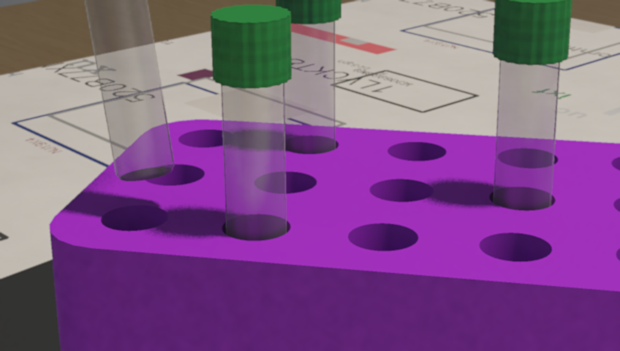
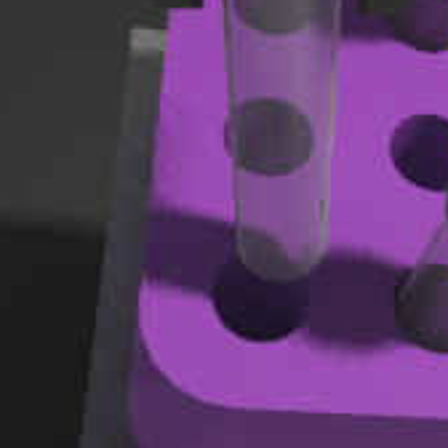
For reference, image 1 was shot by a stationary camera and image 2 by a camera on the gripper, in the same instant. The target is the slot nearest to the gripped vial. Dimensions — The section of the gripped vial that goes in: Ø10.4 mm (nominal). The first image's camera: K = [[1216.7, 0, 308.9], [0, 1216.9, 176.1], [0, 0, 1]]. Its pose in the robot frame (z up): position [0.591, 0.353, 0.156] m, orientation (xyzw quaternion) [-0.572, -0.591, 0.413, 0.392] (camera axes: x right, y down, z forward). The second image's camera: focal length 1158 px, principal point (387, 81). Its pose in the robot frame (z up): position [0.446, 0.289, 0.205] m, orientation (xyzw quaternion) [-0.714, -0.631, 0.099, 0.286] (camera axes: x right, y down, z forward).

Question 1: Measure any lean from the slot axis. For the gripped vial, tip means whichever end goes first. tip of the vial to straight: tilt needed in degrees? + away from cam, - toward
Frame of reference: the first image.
+8°
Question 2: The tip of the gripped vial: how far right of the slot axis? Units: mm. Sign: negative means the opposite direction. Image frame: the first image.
+2.4
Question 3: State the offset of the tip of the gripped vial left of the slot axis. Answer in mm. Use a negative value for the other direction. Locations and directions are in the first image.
-2.4
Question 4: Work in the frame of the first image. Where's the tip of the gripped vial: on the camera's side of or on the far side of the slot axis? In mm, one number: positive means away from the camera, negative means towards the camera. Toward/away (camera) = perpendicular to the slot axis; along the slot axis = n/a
+2.7
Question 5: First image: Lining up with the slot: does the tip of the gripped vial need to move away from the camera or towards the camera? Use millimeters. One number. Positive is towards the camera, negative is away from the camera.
+2.7
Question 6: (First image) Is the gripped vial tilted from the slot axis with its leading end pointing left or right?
right
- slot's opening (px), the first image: (134, 217)
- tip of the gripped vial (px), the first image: (146, 174)
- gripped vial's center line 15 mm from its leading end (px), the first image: (131, 90)
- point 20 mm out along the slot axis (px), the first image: (127, 109)
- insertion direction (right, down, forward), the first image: [0.01, 0.94, 0.35]
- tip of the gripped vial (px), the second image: (281, 245)
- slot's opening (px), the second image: (261, 295)
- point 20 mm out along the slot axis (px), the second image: (286, 222)
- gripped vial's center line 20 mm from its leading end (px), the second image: (281, 147)
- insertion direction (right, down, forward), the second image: [-0.22, 0.53, 0.82]
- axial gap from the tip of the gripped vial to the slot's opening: 7.1 mm
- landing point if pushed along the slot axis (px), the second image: (273, 269)
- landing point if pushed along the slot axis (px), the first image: (148, 211)
